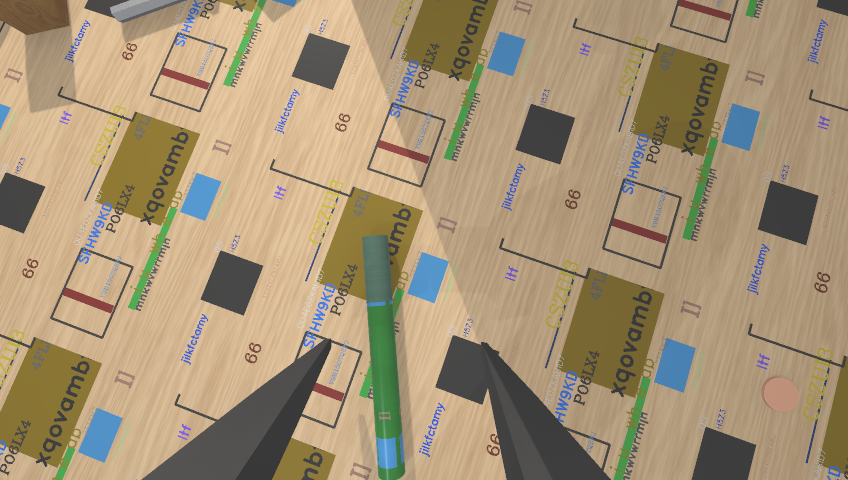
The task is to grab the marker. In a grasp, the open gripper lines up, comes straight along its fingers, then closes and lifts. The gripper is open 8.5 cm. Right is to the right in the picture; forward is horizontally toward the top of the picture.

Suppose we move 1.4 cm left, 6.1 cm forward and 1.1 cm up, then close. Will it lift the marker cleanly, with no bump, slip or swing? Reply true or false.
false

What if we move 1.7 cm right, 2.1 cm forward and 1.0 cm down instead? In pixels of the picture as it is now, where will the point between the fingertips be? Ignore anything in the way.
[436, 305]

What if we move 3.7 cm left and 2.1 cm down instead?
[349, 336]

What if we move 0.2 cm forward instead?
[405, 340]

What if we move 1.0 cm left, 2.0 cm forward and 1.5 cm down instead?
[392, 305]

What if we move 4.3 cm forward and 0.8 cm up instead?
[405, 268]
